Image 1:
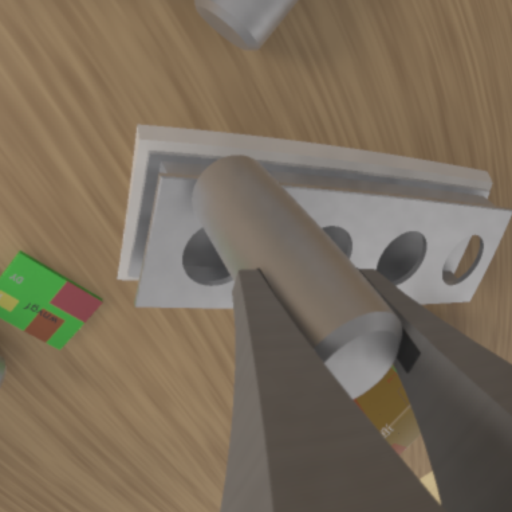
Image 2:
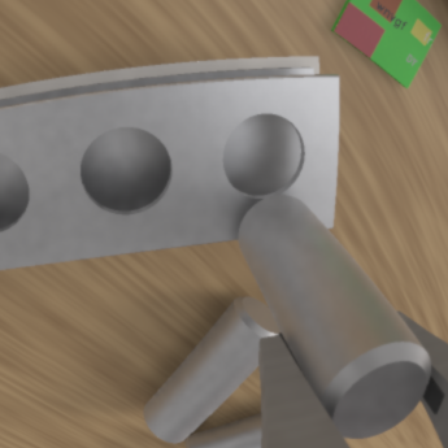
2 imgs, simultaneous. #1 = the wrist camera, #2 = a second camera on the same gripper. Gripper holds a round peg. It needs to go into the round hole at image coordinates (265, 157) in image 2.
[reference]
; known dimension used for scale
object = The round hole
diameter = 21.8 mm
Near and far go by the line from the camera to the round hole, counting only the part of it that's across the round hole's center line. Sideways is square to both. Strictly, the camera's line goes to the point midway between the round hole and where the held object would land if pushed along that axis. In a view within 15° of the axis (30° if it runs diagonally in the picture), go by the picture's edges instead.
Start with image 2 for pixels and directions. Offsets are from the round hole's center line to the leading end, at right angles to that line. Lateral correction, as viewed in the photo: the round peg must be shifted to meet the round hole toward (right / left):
Left
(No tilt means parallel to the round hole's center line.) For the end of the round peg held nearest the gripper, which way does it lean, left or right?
left
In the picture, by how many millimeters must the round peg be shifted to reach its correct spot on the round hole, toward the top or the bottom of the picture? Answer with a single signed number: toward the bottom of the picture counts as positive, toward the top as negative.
-19.0 mm
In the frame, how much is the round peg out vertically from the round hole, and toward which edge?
19.0 mm, toward the bottom edge
